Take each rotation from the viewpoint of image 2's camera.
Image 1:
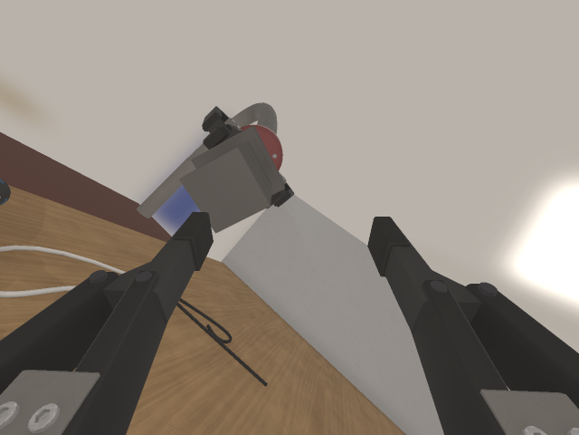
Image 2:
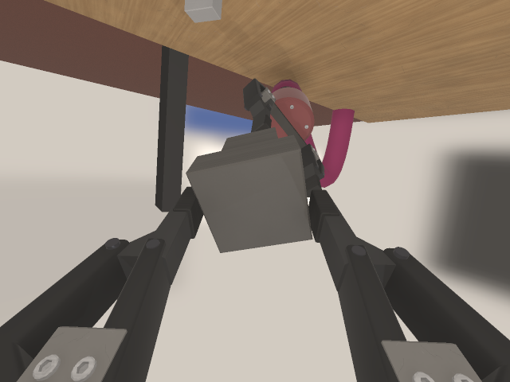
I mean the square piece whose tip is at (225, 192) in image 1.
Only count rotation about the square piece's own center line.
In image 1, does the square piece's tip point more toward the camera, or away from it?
Toward

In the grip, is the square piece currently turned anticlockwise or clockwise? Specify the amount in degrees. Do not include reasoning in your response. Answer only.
14° anticlockwise

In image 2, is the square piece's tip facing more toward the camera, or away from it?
Away

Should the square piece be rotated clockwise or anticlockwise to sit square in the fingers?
Clockwise
